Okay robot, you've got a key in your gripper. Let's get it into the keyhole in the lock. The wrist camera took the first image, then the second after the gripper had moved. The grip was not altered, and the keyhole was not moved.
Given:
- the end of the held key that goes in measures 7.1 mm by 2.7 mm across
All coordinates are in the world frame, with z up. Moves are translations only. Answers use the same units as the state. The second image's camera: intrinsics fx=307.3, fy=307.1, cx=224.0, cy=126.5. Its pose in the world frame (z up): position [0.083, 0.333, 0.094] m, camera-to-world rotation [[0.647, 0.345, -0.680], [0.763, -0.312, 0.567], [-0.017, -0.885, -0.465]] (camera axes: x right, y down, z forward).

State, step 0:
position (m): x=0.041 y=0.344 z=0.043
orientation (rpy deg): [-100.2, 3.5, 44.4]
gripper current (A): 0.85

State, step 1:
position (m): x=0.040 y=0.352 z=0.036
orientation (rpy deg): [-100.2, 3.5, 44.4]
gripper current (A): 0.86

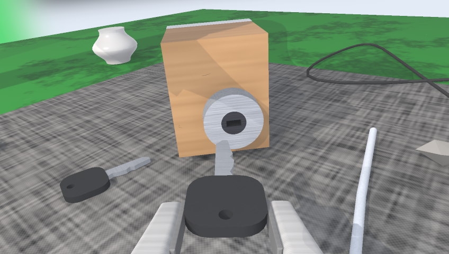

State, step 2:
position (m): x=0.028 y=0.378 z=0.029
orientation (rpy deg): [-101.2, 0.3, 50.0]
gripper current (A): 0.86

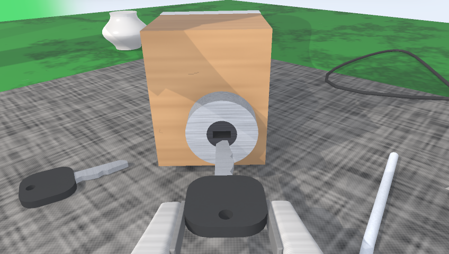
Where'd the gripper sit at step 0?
x=0.041 y=0.344 z=0.043
